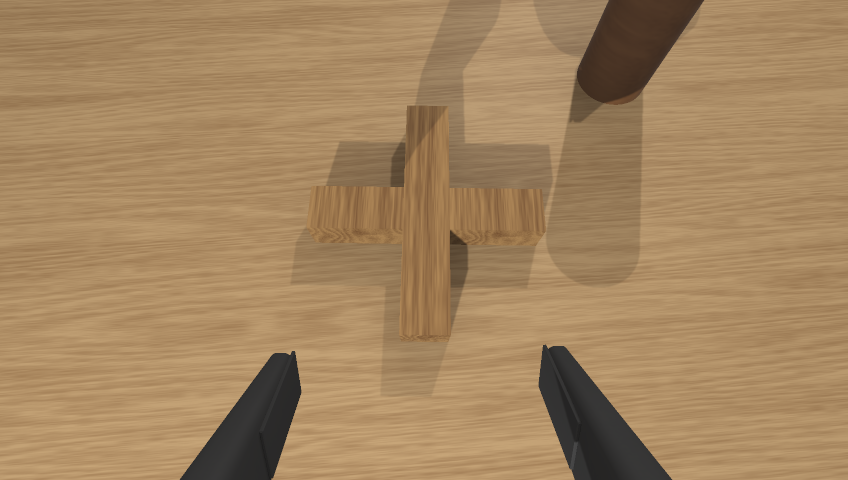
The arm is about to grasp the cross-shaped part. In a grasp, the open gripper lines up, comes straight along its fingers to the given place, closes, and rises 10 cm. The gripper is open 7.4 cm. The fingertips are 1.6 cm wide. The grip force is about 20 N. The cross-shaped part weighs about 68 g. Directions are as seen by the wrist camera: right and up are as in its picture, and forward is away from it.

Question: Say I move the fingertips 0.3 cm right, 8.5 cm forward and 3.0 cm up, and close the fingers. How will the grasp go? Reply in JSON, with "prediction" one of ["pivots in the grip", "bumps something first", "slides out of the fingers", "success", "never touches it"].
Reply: {"prediction": "success"}

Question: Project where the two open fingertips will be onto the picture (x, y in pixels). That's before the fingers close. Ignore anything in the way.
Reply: (353, 259) and (500, 256)

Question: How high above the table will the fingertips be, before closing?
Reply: 1.6 cm
